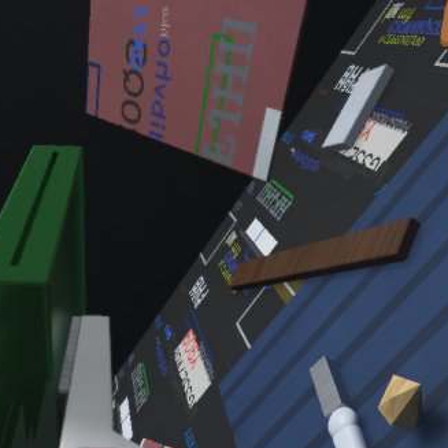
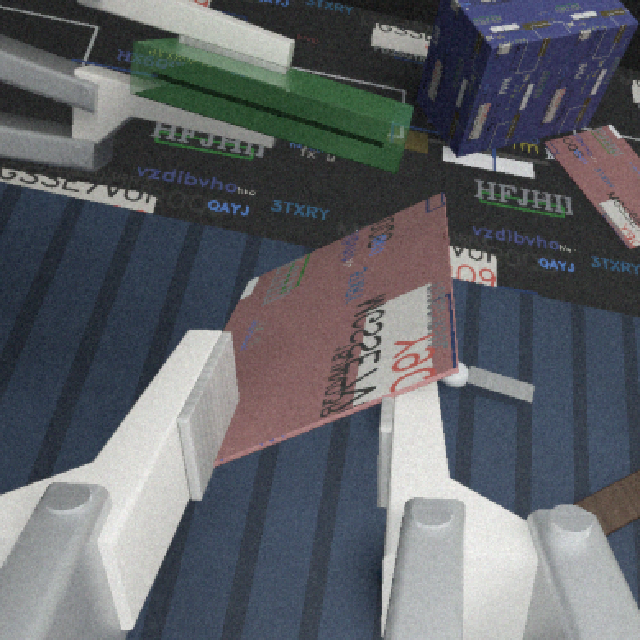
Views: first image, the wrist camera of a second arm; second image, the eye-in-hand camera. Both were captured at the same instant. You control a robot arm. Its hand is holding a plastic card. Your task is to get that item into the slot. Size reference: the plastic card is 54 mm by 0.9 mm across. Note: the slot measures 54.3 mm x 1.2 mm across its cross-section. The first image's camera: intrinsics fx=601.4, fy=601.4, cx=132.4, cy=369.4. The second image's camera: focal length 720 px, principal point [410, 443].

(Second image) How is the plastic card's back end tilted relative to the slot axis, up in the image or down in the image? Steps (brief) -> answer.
Leading end at [343, 239]
50 mm back along its center line: [319, 328]
If it were straight, that would be at [315, 311]
The difference has a component of 17.3 px down in the image
At about 5.03 px/mm, that's 17.3 / 5.03 = 3.4 mm
Its back end leans asin(3.4 / 50) = 4° that way, so its leading end points up in the image
=> down

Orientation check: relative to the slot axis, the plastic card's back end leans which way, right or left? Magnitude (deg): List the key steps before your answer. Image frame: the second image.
Leading end at [343, 239]
50 mm back along its center line: [319, 328]
If it were straight, that would be at [315, 311]
The difference has a component of 3.0 px right
At about 5.29 px/mm, that's 3.0 / 5.29 = 0.6 mm
Its back end leans asin(0.6 / 50) = 1° that way, so its leading end points left
=> 1 deg right

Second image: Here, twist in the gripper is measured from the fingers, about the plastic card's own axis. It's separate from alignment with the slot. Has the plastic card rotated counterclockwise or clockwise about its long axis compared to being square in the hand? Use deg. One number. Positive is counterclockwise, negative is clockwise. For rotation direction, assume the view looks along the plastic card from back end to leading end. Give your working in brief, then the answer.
Across its leading end, its midline runs from [254, 280] to [438, 195]
Square in the fingers, that would run from [239, 234] to [447, 244]
So it's rolled about 27° counterclockwise
=> 27

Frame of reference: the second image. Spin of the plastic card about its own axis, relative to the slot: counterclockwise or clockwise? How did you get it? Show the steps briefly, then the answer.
Across its leading end, its midline runs from [254, 280] to [438, 195]
Matched to the slot, that would run from [240, 210] to [442, 267]
So it's rolled about 41° counterclockwise
=> counterclockwise

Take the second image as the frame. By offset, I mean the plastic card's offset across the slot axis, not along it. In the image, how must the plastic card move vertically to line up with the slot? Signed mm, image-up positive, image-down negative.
+28.6 mm
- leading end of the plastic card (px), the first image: [165, 143]
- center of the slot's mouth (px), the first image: [39, 197]
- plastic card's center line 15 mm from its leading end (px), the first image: [175, 62]
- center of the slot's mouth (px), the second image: [269, 110]
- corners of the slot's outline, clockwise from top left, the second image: [157, 72], [379, 141], [378, 146], [156, 78]
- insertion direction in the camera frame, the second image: [0.03, -0.51, 0.86]
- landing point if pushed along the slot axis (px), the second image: [345, 235]
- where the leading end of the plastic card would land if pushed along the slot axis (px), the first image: [164, 160]
